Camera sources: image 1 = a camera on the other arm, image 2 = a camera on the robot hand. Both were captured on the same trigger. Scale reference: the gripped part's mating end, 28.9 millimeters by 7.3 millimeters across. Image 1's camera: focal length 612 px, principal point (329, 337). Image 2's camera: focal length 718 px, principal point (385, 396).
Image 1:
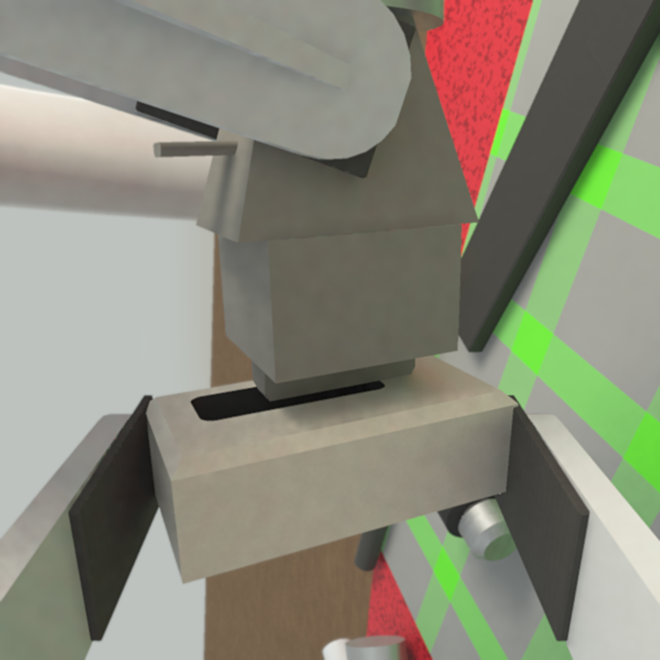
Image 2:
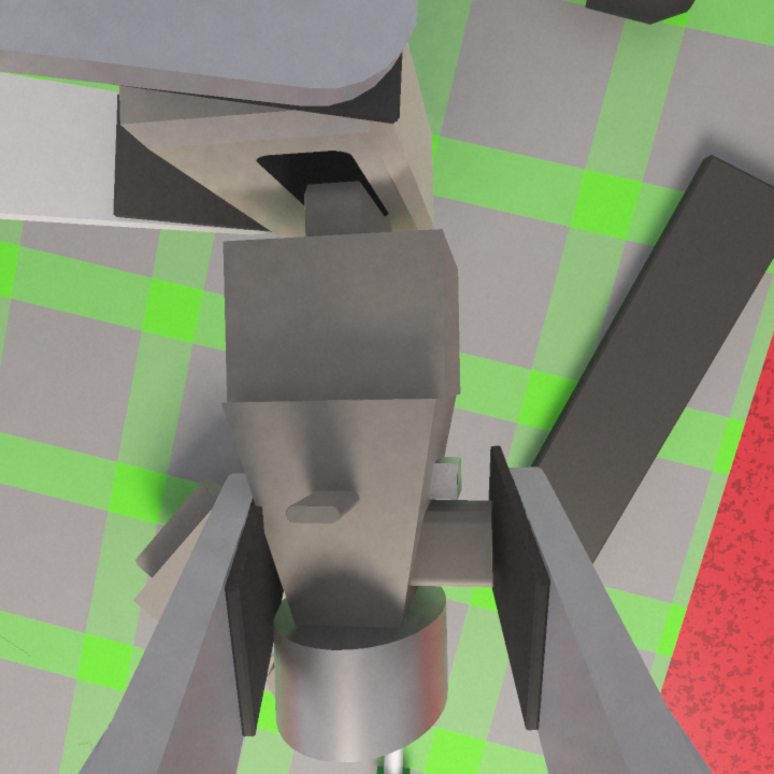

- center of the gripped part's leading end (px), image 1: (336, 380)
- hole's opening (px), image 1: (290, 392)
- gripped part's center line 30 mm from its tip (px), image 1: (331, 211)
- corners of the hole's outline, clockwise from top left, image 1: (187, 398), (361, 368), (389, 387), (202, 423)
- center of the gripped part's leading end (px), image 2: (354, 208)
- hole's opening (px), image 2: (331, 191)
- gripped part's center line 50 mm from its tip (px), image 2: (361, 545)
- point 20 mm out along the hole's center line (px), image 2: (335, 339)
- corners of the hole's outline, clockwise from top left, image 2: (250, 156), (348, 149), (390, 216), (320, 220)
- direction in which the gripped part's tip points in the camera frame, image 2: [-0.02, -1.00, -0.01]
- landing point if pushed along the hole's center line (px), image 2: (354, 207)
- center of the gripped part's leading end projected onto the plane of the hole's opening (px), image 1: (336, 381)
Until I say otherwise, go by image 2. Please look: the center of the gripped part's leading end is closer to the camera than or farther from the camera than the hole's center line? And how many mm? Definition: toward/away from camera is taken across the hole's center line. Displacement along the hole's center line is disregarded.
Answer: farther, 8.8 mm
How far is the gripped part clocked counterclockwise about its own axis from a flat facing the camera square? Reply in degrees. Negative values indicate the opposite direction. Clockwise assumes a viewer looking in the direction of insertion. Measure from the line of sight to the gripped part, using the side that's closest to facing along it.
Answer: 11
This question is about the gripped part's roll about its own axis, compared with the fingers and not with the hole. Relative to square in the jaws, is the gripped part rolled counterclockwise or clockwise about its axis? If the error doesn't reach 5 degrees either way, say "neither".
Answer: counterclockwise
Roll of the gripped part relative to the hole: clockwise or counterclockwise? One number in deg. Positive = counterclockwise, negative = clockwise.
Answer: 0
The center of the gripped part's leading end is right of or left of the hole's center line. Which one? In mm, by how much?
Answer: right, 3.1 mm
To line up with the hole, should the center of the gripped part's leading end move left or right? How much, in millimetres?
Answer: left, 3.1 mm
